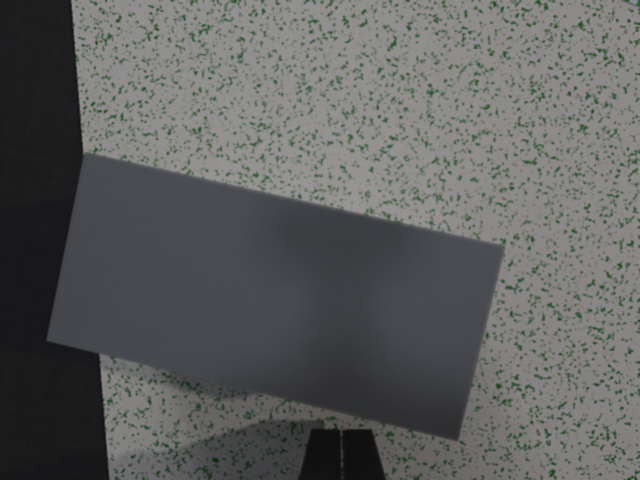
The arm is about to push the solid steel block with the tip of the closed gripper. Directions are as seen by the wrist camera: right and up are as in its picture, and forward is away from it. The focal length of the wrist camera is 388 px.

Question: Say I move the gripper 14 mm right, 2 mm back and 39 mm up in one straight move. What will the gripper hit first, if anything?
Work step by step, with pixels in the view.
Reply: Path of the gripper's tip: [342, 461] to [395, 316]
Height above the table: 8 mm to 8 mm
After 16 mm, a finger hits the solid steel block at [434, 398].
Answer: The solid steel block
